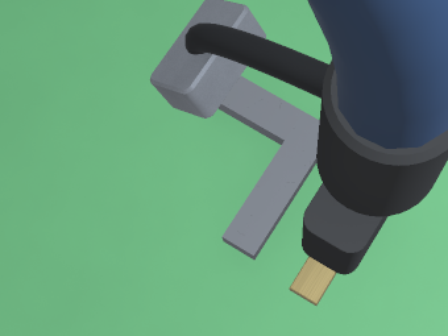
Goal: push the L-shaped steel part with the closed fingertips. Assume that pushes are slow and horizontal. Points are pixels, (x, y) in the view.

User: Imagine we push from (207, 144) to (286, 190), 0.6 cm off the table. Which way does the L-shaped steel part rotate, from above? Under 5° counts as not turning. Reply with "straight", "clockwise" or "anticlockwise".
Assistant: anticlockwise
